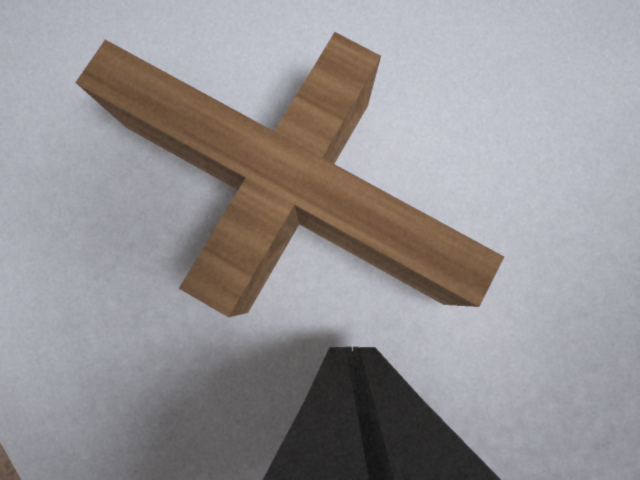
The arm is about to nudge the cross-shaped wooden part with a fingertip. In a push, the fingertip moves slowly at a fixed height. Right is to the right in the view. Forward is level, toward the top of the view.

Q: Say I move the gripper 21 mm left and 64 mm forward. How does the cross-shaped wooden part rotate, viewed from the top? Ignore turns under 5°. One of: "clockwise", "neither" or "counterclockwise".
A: neither

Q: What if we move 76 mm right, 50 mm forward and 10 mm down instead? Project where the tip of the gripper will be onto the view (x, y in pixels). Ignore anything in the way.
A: (571, 213)

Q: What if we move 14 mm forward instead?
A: (350, 322)
